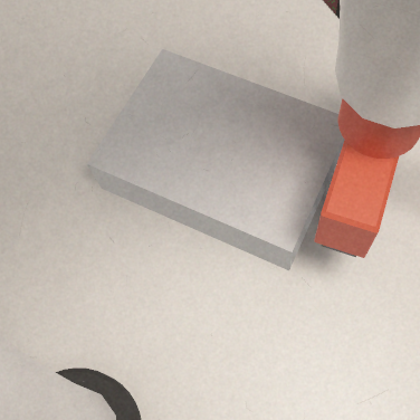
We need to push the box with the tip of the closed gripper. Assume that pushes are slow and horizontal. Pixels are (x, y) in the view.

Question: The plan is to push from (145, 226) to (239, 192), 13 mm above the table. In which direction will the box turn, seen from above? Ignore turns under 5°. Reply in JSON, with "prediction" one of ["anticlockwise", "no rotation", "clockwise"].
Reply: {"prediction": "anticlockwise"}
